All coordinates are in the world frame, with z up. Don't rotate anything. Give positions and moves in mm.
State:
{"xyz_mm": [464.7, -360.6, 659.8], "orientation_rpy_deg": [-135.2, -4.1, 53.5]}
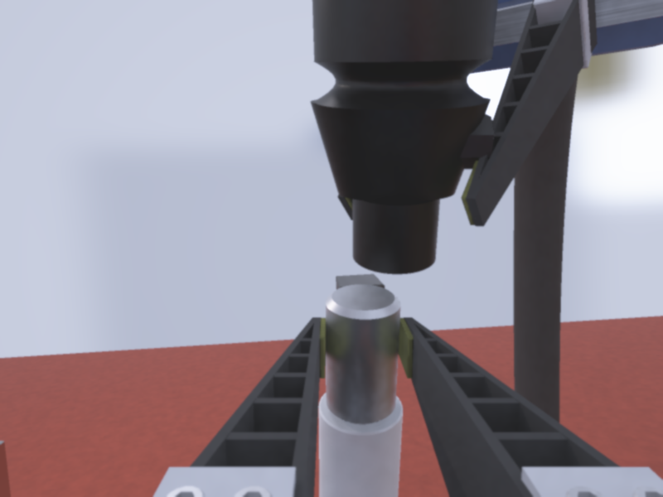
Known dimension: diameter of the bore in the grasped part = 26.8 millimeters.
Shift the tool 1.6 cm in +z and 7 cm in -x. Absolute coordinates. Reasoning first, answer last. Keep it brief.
Now at [464.7, -360.6, 659.8]
Move by [-70.0, 0.0, 16.0]
x: 464.7 - 70.0 = 394.7
y: -360.6 + 0.0 = -360.6
z: 659.8 + 16.0 = 675.8
So: [394.7, -360.6, 675.8]
